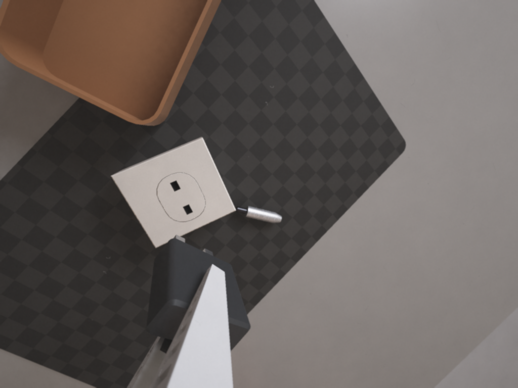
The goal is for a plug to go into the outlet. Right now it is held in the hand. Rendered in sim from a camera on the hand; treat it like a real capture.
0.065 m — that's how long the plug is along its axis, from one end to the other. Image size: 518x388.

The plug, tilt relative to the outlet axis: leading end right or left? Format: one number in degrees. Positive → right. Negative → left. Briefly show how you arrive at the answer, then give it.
Leading end at [193, 245]
30 mm back along its center line: [196, 276]
If it were straight, that would be at [192, 269]
The difference has a component of 4.5 px right
At about 1.86 px/mm, that's 4.5 / 1.86 = 2.4 mm
Its rear end leans asin(2.4 / 30) = 5° that way, so its leading end points left
Final answer: -5

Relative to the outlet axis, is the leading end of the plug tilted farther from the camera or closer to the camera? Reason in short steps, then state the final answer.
If it were straight, the plug would be seen about 26° from end-on
It's seen about 34° from end-on
Its rear end leans 34 - 26 = 8° farther from the camera, so its leading end points closer to the camera
Final answer: closer

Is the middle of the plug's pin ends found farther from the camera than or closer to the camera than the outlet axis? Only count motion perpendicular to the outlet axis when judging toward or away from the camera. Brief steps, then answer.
Leading end at [193, 245], outlet at [181, 198]
Gap along the axis ≈ 45.7 mm
Pushed straight in, it lands at [193, 221]
Its miss has a component of 22.7 px farther from the camera
Scale that way ≈ 1.16 px/mm
Offset = 22.7 / 1.16 = 19.6 mm
Final answer: farther

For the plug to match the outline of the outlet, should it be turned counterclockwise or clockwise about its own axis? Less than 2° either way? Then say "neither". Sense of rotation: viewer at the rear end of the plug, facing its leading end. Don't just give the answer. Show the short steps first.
Across its leading end, its midline runs from [174, 236] to [210, 253]
Matched to the outlet, that would run from [183, 229] to [202, 260]
So it's rolled about 30° counterclockwise
Final answer: clockwise
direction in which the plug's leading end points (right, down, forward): [-0.30, -0.38, 0.87]
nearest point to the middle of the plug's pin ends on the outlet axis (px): [178, 216]
